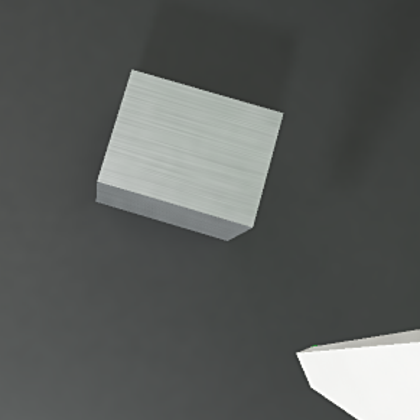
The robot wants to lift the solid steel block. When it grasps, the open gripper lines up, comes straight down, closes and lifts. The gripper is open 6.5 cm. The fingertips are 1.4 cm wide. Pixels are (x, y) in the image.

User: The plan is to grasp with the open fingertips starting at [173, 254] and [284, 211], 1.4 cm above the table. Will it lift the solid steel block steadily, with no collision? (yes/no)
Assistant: no
